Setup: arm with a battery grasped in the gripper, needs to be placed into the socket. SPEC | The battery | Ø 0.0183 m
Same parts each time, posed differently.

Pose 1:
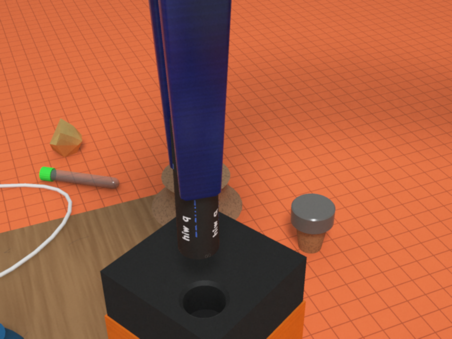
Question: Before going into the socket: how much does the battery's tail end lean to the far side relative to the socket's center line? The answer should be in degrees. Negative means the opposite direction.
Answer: 0
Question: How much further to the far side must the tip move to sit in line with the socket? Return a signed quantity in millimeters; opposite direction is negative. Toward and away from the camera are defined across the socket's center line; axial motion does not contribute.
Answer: -6.6
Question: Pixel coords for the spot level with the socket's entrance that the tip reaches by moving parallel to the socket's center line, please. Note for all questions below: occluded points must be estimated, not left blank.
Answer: (200, 288)
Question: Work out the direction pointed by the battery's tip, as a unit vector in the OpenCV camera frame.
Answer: [0.01, 0.82, 0.58]
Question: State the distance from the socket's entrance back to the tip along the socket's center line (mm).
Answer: 26.6

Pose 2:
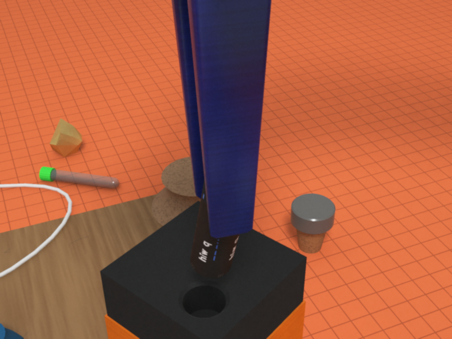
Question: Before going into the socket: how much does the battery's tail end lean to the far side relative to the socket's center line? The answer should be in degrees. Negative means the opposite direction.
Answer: -11
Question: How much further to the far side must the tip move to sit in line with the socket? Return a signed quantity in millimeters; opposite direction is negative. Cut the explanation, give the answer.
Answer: -0.6
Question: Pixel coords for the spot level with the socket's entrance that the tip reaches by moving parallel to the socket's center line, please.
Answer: (211, 297)
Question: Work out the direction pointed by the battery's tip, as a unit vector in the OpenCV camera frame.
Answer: [-0.15, 0.69, 0.71]
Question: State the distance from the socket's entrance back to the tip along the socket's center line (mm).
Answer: 22.6

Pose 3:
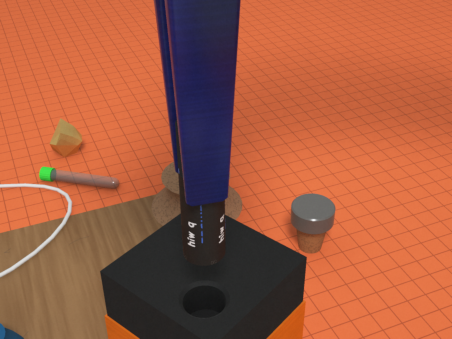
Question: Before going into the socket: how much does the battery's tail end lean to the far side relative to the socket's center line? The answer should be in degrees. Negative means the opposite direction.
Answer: 0
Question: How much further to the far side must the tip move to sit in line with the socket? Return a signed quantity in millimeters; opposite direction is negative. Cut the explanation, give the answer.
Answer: 0.2
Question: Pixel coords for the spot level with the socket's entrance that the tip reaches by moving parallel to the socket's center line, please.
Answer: (206, 299)
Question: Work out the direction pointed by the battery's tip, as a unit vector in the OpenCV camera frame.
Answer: [0.01, 0.82, 0.58]
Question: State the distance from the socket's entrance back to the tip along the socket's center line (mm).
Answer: 29.1

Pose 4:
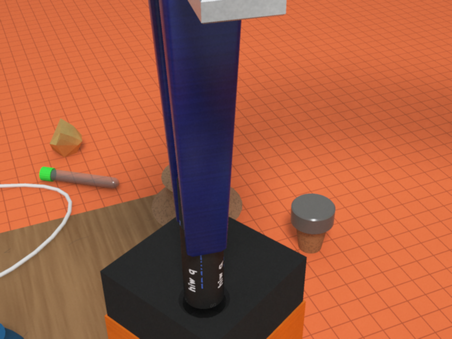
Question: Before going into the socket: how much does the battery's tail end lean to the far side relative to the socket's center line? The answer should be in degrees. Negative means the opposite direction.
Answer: 0
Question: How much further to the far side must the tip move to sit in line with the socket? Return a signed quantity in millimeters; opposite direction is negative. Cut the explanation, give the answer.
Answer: 0.0
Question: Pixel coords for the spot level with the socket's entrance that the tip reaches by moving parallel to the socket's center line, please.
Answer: (204, 298)
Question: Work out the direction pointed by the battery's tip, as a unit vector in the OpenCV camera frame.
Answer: [0.01, 0.82, 0.58]
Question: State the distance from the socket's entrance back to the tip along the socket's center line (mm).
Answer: 2.8

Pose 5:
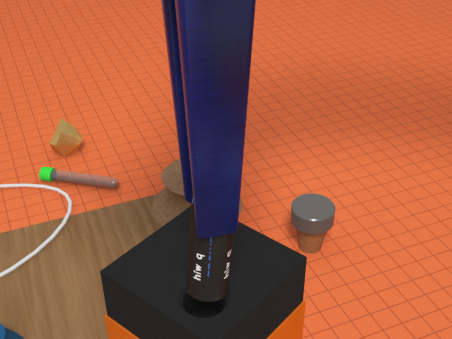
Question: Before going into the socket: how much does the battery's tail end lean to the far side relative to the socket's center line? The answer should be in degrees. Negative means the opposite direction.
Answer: 10
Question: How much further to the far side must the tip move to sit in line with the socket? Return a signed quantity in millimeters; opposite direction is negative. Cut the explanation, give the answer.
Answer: 7.0
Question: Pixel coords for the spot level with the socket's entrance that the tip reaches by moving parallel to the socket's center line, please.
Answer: (207, 310)
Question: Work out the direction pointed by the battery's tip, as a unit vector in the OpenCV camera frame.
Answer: [-0.07, 0.91, 0.42]
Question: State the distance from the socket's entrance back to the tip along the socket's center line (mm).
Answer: 12.9

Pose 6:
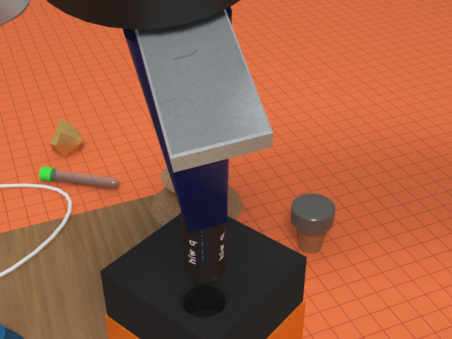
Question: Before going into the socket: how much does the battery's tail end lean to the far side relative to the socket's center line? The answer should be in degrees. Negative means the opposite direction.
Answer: 0
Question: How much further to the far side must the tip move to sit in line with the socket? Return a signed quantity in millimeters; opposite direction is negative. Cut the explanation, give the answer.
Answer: -0.2
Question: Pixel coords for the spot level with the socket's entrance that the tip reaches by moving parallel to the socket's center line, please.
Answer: (205, 298)
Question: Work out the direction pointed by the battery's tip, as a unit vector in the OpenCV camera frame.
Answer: [0.01, 0.82, 0.58]
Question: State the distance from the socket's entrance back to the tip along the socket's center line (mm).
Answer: 19.0

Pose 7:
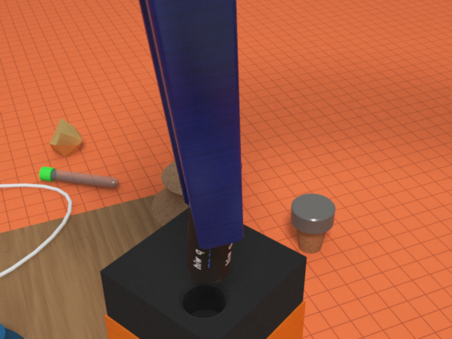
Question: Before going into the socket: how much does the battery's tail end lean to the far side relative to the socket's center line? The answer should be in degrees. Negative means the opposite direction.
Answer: -14
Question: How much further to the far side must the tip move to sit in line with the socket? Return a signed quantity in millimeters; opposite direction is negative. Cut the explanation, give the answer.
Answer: 8.1
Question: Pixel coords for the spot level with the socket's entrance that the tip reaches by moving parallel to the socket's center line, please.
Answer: (210, 311)
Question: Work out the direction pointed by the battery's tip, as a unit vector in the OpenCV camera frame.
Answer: [-0.06, 0.66, 0.75]
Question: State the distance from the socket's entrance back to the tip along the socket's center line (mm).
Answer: 28.2

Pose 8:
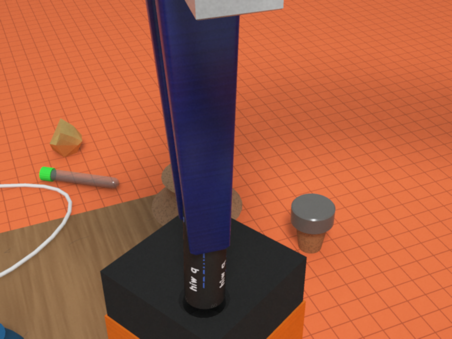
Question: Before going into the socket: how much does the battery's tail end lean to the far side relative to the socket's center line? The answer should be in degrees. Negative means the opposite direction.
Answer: 1
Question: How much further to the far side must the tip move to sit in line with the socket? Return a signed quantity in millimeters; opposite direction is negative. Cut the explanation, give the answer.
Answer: 3.4
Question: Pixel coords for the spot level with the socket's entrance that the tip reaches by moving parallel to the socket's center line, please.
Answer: (205, 304)
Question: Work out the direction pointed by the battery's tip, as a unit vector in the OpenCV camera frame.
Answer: [-0.02, 0.83, 0.56]
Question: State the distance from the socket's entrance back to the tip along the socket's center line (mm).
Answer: 6.2
